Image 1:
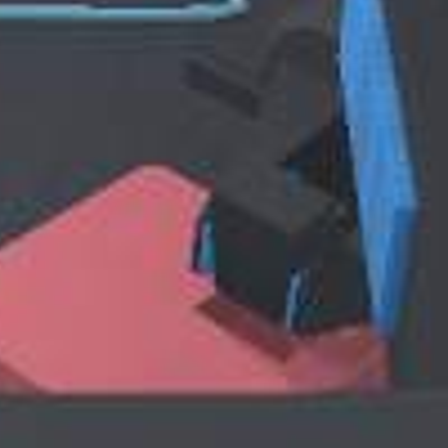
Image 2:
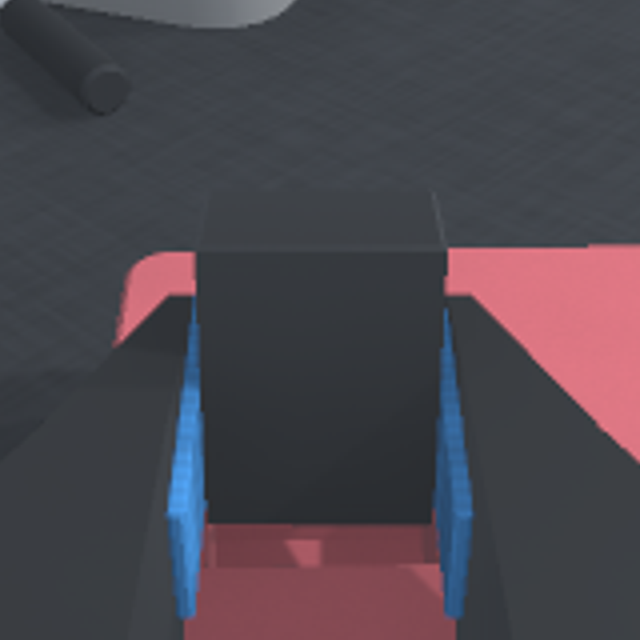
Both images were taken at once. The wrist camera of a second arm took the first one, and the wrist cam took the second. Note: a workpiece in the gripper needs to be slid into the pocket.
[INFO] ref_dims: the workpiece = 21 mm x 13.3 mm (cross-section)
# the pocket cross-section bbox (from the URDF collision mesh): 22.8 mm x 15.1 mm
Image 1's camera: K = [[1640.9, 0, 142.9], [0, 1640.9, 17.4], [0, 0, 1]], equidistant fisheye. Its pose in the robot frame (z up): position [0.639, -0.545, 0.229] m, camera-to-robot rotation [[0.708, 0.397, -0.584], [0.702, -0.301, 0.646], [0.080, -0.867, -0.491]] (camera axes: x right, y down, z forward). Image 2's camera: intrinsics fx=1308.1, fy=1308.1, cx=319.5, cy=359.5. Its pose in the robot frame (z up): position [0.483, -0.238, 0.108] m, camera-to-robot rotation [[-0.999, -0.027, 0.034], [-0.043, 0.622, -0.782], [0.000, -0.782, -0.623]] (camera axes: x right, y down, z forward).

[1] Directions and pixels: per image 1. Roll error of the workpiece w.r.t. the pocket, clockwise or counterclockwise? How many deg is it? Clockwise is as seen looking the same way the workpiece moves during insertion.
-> clockwise, 1.2°
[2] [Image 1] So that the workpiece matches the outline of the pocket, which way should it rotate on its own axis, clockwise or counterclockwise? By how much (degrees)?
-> counterclockwise, 1.2°
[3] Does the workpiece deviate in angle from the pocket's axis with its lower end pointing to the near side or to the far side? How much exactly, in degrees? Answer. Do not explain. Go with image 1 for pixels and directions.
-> far side, 8.2°
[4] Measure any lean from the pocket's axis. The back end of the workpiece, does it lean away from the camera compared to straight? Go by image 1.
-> No
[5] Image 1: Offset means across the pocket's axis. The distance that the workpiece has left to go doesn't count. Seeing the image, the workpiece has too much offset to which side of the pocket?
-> The right
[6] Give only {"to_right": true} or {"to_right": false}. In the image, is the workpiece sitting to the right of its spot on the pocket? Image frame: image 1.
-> {"to_right": true}
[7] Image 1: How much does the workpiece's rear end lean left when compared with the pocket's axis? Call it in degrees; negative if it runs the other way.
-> 5.6
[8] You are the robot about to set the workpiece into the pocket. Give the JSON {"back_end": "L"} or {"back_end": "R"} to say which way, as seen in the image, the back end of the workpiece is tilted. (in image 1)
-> {"back_end": "L"}
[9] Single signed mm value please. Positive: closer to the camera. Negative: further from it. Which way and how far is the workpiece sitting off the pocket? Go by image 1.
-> -2.0
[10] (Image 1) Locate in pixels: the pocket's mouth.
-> [261, 317]
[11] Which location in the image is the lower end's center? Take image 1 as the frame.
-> [272, 294]
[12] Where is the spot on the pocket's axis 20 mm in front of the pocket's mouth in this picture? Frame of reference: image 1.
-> [273, 240]
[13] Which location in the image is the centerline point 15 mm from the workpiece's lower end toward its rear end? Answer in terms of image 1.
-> [273, 242]
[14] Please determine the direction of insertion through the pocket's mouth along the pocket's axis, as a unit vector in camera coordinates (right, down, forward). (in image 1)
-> [-0.08, 0.87, 0.49]
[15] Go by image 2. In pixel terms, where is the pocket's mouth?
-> [320, 505]
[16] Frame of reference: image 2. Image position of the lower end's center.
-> [319, 487]
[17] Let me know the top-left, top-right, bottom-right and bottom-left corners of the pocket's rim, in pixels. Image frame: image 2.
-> [211, 456], [427, 453], [440, 559], [204, 563]
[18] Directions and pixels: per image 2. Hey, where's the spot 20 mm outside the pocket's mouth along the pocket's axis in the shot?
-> [320, 350]
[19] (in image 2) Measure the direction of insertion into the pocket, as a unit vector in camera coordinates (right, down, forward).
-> [0.00, 0.78, 0.62]
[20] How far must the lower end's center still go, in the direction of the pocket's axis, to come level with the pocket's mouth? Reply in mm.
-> 5.0 mm
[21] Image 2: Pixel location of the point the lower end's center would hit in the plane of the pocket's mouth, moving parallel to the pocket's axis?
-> [319, 523]
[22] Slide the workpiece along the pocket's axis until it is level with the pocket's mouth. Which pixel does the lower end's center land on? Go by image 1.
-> [269, 312]
